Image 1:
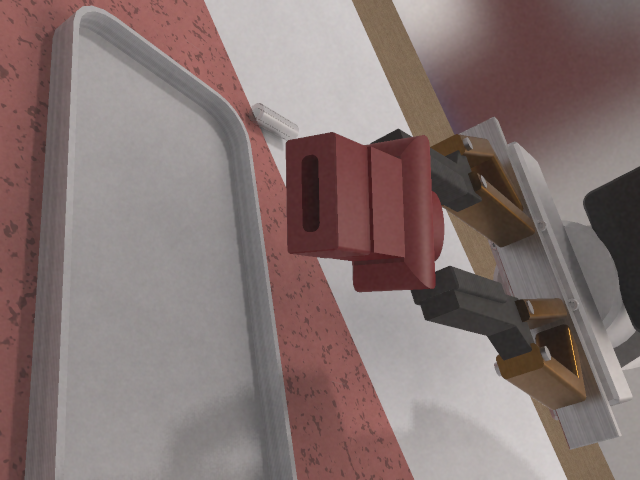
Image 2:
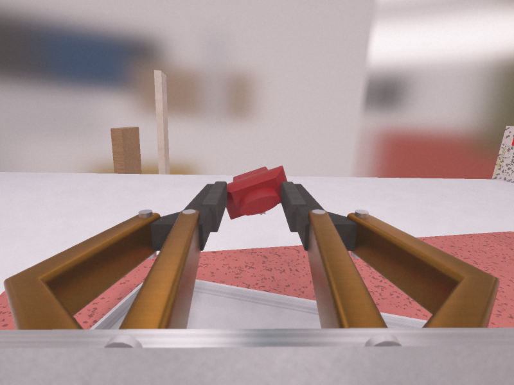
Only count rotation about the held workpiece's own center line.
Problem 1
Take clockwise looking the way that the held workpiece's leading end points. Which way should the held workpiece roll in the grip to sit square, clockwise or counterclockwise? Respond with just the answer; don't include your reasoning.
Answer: Clockwise
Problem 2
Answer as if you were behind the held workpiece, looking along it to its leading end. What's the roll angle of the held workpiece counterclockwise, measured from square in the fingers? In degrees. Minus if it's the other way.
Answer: 18
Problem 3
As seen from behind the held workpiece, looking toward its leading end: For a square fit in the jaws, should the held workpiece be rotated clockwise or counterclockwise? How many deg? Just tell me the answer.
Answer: Clockwise, 18 degrees
